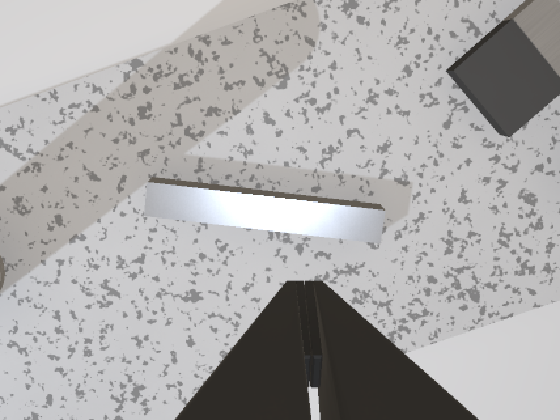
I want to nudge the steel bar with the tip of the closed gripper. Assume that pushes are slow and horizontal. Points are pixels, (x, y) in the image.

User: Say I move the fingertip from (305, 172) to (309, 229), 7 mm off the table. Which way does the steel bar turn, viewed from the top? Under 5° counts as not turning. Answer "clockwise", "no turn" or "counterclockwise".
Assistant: clockwise
